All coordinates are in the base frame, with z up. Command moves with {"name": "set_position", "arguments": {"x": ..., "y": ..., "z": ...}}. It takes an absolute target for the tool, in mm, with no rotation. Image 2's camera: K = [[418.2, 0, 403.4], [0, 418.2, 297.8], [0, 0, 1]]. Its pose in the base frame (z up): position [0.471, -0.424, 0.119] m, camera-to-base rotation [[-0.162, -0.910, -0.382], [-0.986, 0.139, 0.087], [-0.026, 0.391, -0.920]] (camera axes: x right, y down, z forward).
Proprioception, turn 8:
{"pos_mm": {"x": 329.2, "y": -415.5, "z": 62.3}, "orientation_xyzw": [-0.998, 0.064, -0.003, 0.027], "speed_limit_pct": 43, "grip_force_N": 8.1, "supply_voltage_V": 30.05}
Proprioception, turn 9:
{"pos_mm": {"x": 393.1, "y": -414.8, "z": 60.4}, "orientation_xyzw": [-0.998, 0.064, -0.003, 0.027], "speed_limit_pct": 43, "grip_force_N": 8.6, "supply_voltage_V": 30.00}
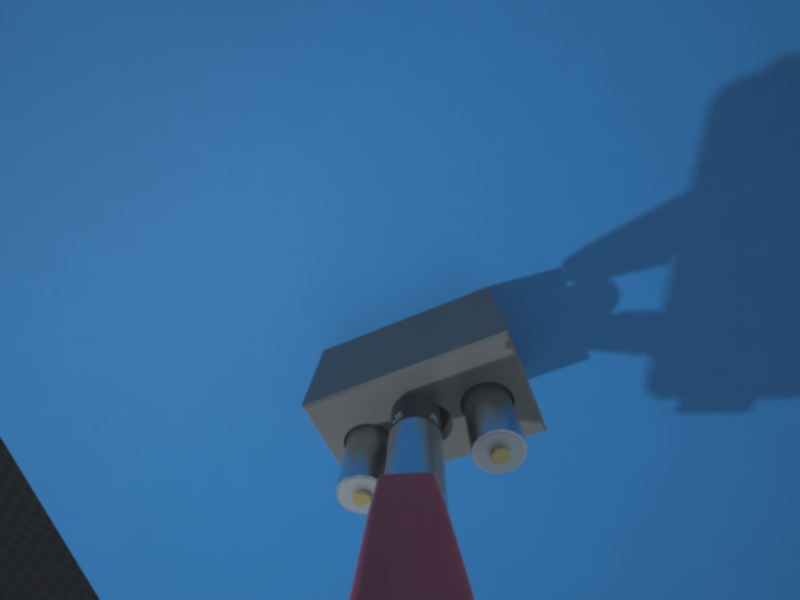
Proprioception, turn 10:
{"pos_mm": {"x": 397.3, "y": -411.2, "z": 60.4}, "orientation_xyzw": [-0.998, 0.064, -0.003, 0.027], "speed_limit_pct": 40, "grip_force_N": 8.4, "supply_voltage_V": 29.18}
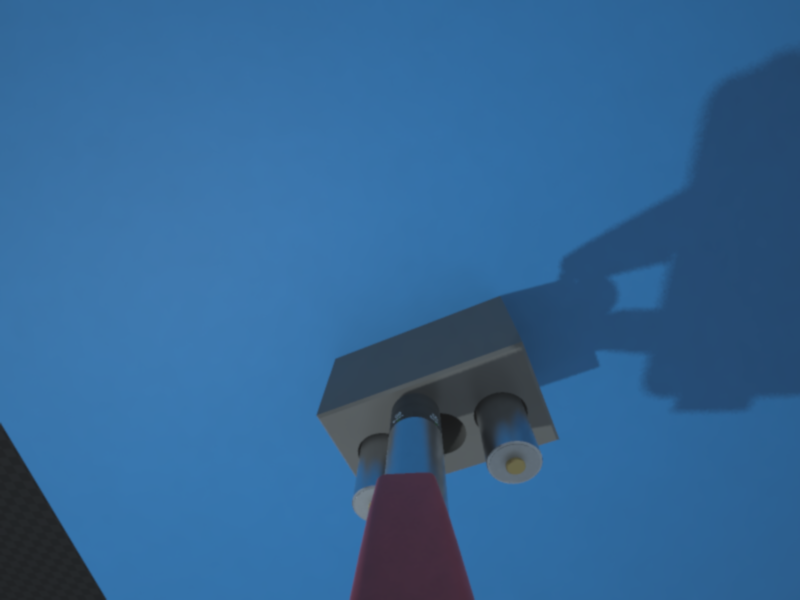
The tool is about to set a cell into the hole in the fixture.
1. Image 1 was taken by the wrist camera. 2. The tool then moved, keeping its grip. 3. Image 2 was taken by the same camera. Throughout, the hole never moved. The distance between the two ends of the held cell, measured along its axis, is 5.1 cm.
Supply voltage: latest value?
29.18 V
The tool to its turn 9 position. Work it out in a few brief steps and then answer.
Now at {"x": 397.3, "y": -411.2, "z": 60.4}
Move by {"x": -4.2, "y": -3.6, "z": 0.0}
x: 397.3 - 4.2 = 393.1
y: -411.2 - 3.6 = -414.8
z: 60.4 + 0.0 = 60.4
=> {"name": "set_position", "arguments": {"x": 393.1, "y": -414.8, "z": 60.4}}
